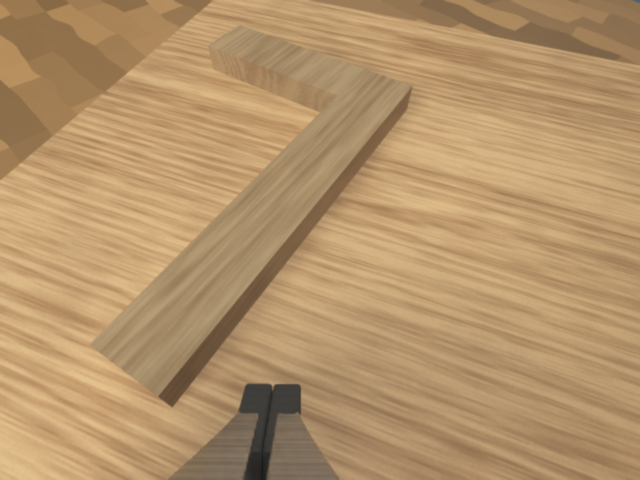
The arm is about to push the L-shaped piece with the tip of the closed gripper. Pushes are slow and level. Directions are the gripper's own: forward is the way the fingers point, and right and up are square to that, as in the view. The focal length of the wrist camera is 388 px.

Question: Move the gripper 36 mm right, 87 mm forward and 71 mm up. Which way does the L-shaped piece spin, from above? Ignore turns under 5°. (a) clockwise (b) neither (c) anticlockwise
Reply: b
